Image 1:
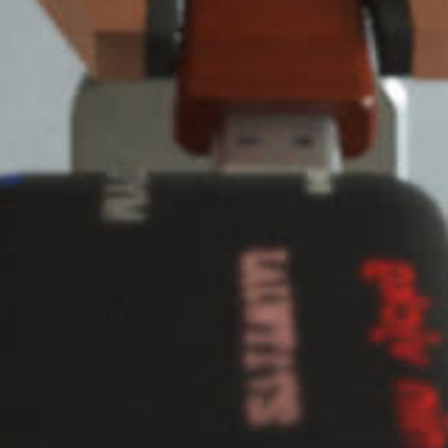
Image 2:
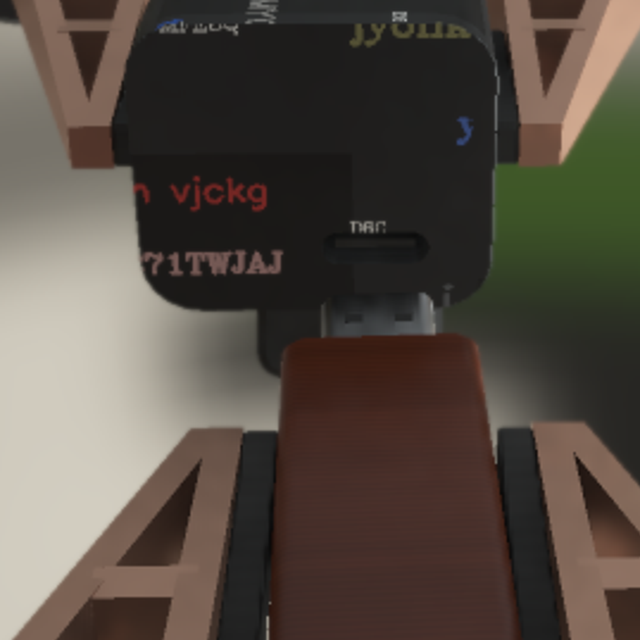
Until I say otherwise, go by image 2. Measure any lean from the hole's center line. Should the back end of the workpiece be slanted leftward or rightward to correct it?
It should be slanted leftward.
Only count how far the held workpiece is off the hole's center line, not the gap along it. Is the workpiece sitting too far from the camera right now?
No
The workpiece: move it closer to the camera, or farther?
Farther
